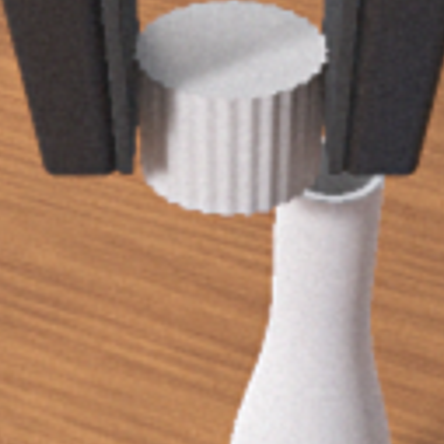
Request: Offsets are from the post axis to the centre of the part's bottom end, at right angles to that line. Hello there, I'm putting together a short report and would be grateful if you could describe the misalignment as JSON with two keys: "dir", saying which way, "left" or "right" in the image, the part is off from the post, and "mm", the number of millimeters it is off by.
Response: {"dir": "left", "mm": 11.3}

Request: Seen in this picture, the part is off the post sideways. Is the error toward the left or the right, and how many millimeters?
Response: Toward the left, 11.3 mm

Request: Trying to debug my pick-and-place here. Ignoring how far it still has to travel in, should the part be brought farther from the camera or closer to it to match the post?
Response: Farther

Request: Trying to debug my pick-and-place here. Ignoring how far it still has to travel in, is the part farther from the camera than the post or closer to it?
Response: Closer

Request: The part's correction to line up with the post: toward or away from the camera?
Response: Away
